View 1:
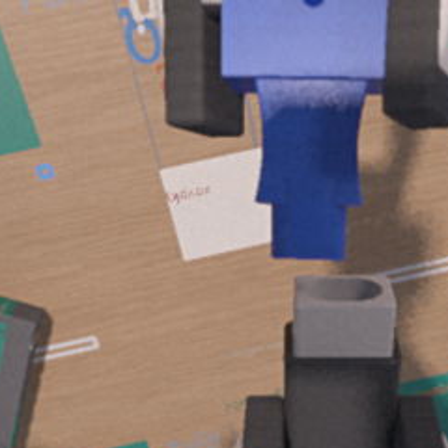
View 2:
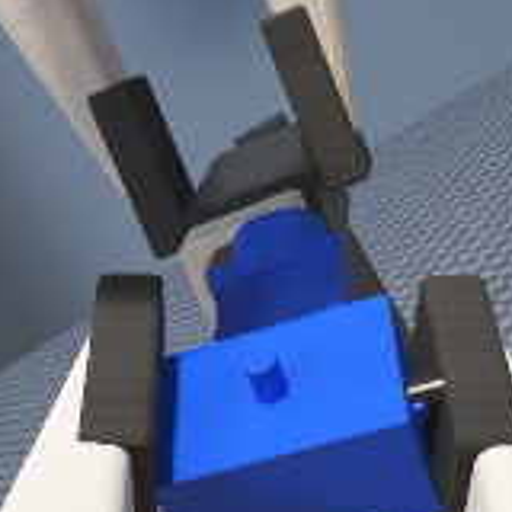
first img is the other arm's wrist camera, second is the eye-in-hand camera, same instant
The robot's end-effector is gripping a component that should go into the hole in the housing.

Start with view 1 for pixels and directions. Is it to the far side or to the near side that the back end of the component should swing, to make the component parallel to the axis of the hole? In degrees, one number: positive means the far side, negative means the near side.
-19.1
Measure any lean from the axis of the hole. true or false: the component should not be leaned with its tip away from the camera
false
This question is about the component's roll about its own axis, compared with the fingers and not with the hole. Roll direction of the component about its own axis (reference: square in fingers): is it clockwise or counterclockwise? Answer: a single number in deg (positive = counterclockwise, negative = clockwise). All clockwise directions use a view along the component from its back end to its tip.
20.7
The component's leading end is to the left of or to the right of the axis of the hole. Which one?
left
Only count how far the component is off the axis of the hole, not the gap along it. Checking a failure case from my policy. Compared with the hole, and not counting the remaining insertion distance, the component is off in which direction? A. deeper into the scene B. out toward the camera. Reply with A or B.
B
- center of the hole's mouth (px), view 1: (343, 289)
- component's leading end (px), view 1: (307, 259)
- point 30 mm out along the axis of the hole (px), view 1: (352, 52)
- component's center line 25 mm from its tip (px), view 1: (313, 53)
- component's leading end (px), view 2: (280, 238)
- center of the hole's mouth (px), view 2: (254, 273)
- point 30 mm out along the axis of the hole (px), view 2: (225, 377)
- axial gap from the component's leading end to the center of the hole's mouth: 6 mm
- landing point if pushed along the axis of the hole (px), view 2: (283, 223)
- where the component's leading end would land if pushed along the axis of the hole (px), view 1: (307, 300)
